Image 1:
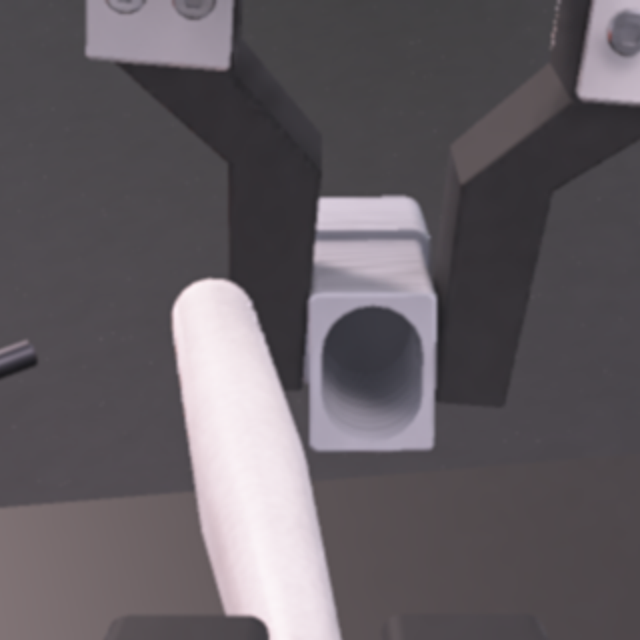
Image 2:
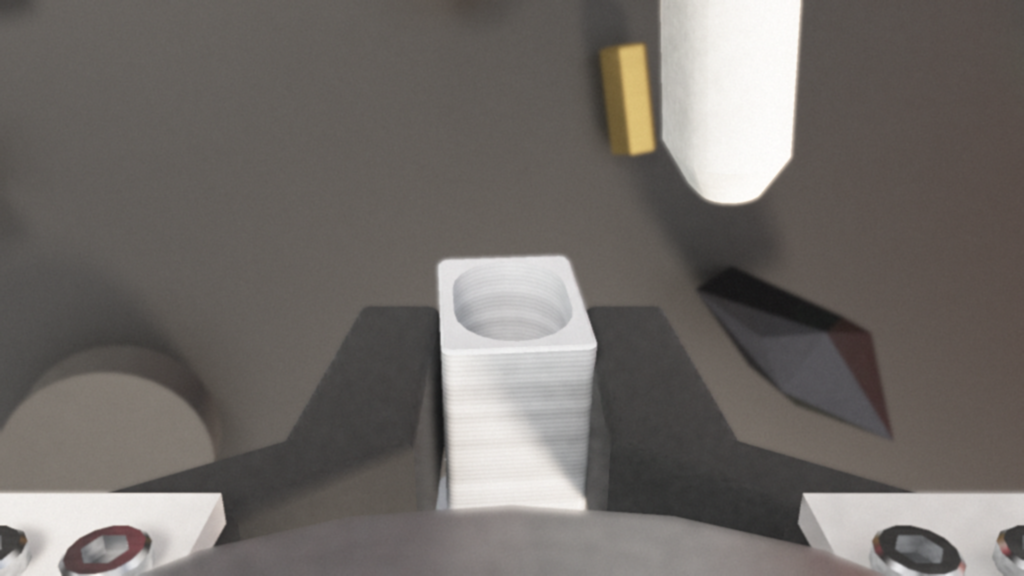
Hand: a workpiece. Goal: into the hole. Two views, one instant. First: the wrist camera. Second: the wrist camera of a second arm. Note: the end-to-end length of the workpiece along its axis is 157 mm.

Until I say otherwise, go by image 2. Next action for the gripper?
Tilt the workpiece's back end 6 degrees to the right, pivoting on its leading end. Roll it 6 degrees clockwise, as seen from its back end. Move the workpiece 21.1 mm to the left and 5.4 mm away from the viewer. Then guide it straight in.
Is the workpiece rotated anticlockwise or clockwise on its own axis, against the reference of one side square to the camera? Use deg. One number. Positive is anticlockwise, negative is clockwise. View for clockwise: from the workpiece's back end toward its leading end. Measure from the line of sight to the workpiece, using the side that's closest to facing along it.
24
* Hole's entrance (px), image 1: x=372, y=374
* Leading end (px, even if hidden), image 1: x=214, y=332
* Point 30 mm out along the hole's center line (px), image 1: x=379, y=444
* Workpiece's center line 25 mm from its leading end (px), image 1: x=227, y=388
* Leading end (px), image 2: x=723, y=184
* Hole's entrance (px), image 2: x=511, y=298
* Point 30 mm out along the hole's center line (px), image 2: x=514, y=30
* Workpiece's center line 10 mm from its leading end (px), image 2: x=725, y=81
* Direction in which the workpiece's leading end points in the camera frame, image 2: [0.10, 0.86, 0.49]
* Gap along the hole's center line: 17.4 mm
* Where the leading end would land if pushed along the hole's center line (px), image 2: x=701, y=337
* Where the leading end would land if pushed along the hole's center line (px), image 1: x=222, y=300
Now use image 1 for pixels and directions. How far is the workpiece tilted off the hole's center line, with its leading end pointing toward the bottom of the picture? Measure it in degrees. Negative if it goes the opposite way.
0
